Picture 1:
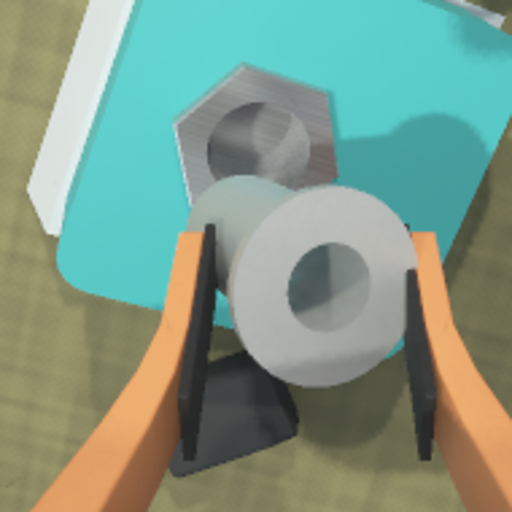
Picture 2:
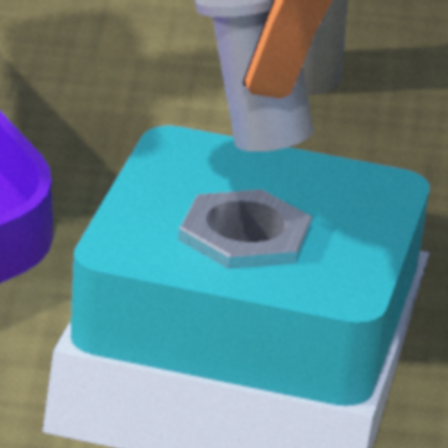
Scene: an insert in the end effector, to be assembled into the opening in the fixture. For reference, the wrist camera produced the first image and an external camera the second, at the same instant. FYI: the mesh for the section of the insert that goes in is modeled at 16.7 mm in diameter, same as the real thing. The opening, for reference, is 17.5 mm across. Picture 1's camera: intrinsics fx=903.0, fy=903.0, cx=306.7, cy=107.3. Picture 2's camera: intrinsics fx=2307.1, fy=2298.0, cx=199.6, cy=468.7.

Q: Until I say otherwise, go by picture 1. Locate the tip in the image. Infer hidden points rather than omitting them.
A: (242, 232)
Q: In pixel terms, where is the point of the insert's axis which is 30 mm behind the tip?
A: (323, 283)
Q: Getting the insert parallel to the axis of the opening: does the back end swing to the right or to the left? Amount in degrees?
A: left, 15°
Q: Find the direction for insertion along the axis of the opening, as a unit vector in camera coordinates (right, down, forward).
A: [-0.18, -0.30, 0.94]
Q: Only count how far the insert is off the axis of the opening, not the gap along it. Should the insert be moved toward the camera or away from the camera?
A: toward the camera
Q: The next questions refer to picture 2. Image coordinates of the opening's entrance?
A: (246, 221)
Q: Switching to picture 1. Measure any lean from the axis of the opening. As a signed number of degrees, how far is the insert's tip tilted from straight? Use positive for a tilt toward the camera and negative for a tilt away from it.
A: -10°
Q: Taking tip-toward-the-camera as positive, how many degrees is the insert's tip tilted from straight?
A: -10 degrees
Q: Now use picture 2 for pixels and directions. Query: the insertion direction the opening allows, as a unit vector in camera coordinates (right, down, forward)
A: [-0.07, 0.80, 0.60]
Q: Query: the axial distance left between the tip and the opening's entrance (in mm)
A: 23.9 mm
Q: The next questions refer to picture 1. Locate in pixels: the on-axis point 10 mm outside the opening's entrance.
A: (267, 173)
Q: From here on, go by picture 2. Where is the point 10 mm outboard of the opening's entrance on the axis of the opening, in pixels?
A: (250, 181)
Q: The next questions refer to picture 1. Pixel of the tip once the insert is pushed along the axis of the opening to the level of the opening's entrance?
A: (226, 170)
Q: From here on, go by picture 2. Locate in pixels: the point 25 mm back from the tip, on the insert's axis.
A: (254, 21)
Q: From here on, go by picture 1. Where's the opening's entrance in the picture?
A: (258, 151)
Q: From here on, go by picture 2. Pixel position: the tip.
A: (274, 136)
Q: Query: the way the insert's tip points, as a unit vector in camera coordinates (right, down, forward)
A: [0.17, 0.88, 0.44]
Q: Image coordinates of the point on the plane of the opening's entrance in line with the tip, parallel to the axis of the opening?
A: (264, 234)
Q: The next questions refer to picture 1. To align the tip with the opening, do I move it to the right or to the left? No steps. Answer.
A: right
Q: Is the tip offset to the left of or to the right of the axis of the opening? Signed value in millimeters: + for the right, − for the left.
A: -6.2
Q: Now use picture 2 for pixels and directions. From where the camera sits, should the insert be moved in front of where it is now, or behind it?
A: behind
